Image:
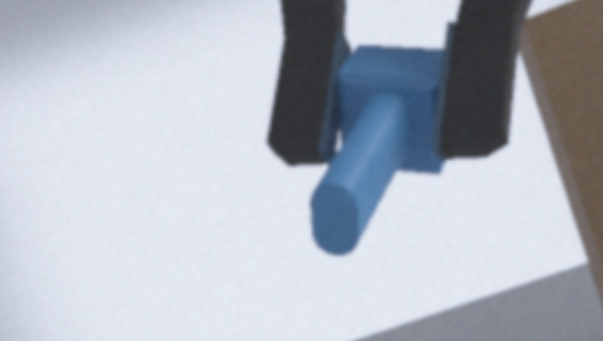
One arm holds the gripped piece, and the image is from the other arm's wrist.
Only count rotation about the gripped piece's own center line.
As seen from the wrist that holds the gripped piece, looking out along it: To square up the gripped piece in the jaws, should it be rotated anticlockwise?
no
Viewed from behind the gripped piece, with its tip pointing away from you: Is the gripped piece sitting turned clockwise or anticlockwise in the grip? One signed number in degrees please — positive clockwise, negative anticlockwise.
-7.9
